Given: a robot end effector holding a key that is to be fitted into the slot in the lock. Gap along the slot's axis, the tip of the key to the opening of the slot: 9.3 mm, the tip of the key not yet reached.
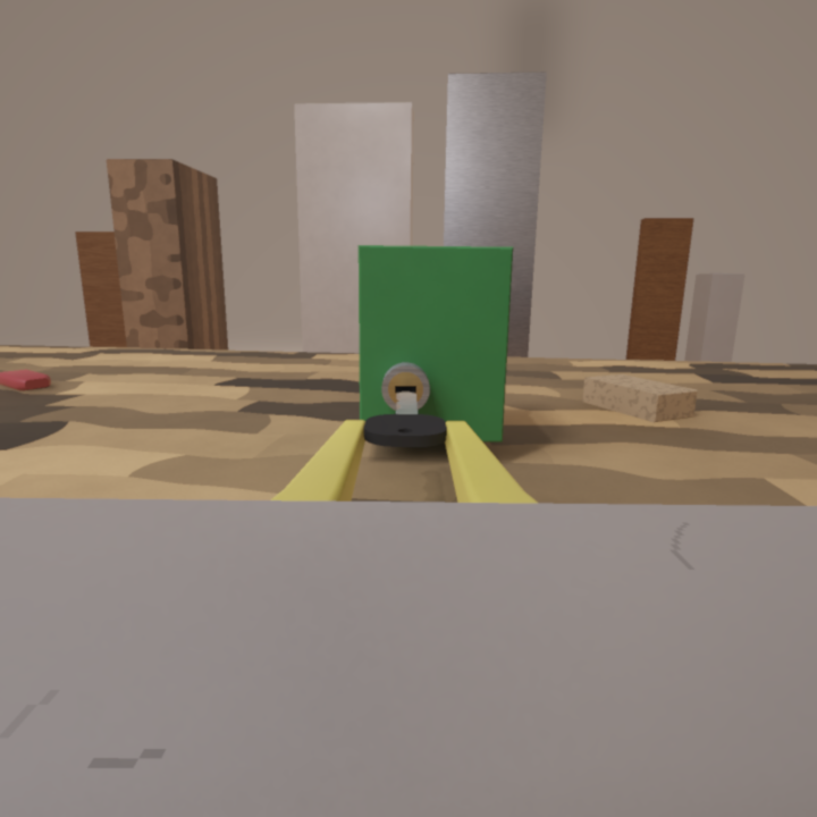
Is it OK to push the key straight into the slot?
Yes. It's lined up and straight, so push it straight in.
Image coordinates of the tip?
(405, 394)
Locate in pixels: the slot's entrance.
(405, 389)
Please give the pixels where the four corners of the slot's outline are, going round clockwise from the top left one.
(395, 385), (416, 385), (416, 393), (395, 392)
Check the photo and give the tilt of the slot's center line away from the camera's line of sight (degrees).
11°
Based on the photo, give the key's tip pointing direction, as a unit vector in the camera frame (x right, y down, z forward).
[0.00, -0.23, 0.97]
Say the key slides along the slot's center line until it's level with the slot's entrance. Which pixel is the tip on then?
(405, 389)
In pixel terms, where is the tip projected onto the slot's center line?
(405, 394)
